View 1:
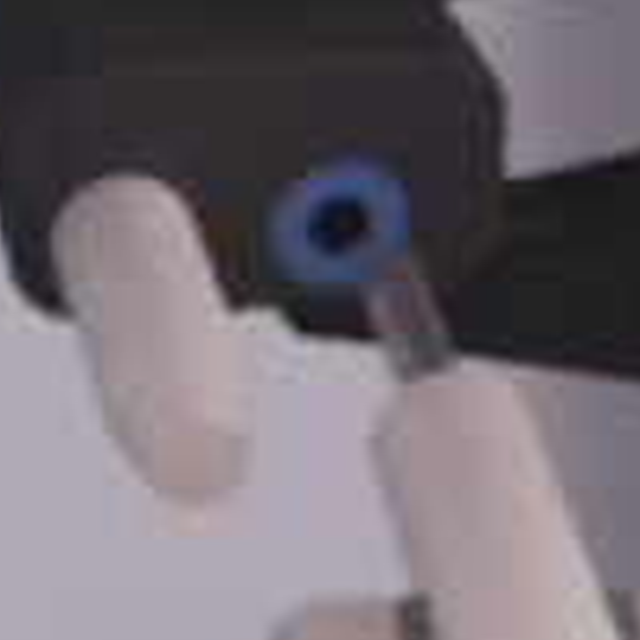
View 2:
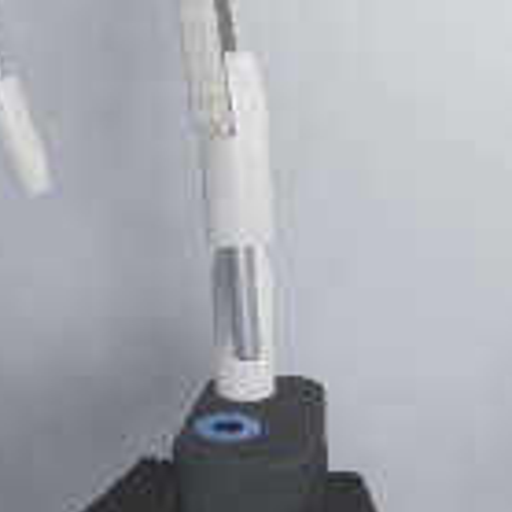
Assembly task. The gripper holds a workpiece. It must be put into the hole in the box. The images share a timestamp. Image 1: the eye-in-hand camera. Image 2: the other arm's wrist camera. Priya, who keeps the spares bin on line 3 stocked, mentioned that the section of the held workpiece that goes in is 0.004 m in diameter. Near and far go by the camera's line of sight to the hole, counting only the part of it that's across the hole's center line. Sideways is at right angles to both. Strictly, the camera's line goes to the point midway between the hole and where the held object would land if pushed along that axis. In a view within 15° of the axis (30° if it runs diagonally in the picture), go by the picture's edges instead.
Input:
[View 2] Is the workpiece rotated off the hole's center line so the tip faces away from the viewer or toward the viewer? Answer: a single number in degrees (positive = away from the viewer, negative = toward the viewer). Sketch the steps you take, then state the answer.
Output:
If it were straight, the workpiece would be seen about 69° from end-on
It's seen about 72° from end-on
Its rear end leans 72 - 69 = 3° away from the viewer, so its tip points toward the viewer
So: -3
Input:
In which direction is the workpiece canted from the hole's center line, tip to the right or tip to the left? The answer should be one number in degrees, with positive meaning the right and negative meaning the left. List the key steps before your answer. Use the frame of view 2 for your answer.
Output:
Tip at (248, 358)
30 mm back along its center line: (234, 159)
If it were straight, that would be at (243, 160)
The difference has a component of 8.7 px to the left
At about 7.11 px/mm, that's 8.7 / 7.11 = 1.2 mm
Its rear end leans asin(1.2 / 30) = 2° that way, so its tip points to the right
So: +2
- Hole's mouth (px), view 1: (339, 225)
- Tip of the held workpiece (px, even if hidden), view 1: (385, 267)
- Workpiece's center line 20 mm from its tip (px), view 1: (455, 455)
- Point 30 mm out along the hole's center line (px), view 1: (461, 472)
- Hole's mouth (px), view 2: (228, 427)
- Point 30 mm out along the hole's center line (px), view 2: (221, 238)
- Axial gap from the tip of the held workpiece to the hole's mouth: 11.6 mm
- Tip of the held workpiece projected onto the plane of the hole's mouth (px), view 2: (251, 428)
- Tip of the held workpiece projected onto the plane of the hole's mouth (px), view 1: (341, 181)
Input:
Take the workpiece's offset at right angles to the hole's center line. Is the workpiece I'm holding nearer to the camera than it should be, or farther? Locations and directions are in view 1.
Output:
It's nearer than it should be.
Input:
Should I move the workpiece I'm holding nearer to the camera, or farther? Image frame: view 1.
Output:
I should move it farther.
